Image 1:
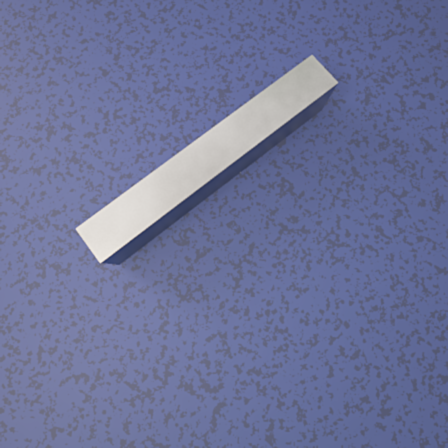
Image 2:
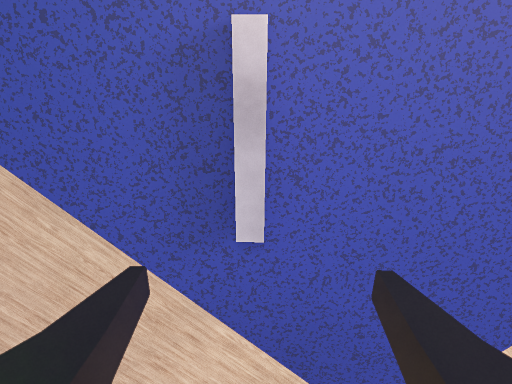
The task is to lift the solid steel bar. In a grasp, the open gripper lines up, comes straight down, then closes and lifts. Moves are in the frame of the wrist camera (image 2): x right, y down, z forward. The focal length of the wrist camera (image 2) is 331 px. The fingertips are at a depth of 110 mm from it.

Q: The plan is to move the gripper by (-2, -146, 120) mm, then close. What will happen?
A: It swings in the fingers, since they grip too far from its center of mass.

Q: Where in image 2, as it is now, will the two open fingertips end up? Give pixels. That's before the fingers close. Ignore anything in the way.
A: (201, 25) and (308, 25)
